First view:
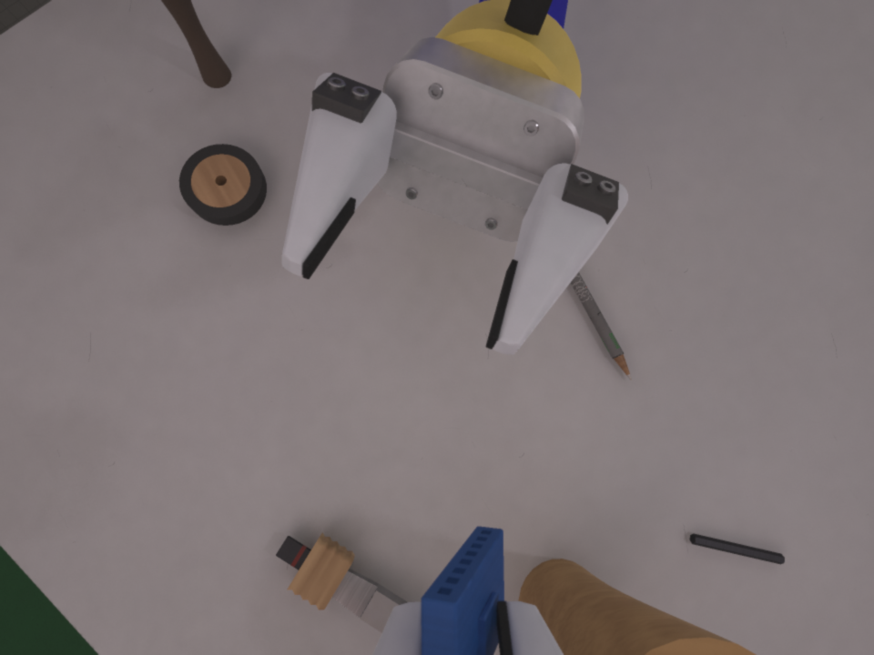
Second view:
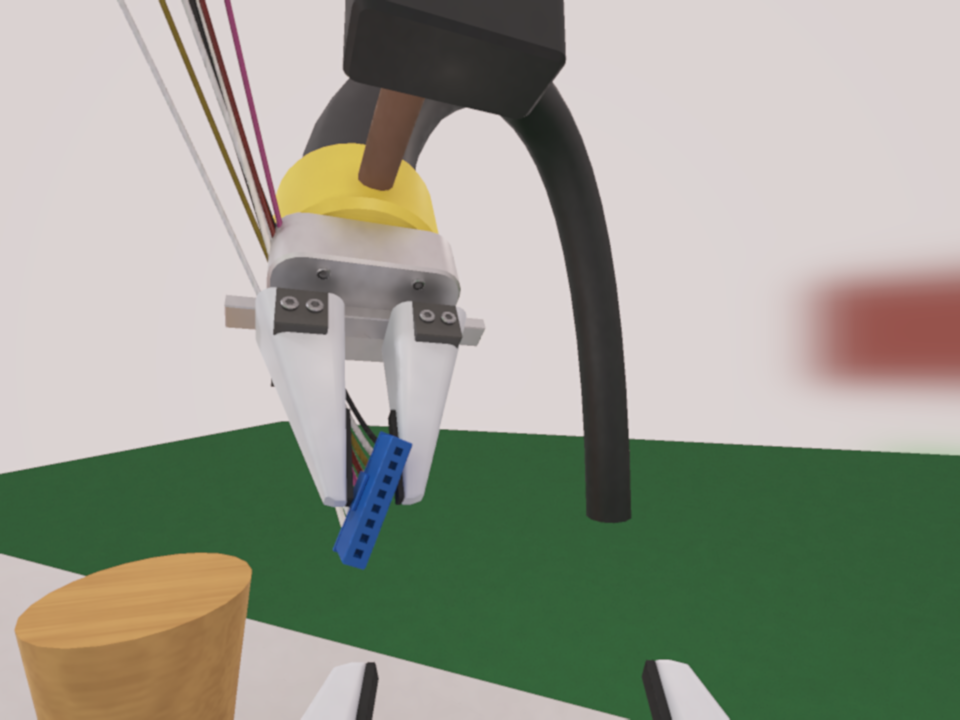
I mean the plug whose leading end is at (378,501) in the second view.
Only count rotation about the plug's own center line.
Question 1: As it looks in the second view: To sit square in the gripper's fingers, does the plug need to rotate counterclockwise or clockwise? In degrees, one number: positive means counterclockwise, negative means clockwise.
20
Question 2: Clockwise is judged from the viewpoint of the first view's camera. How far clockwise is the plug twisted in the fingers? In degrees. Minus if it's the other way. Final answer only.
20
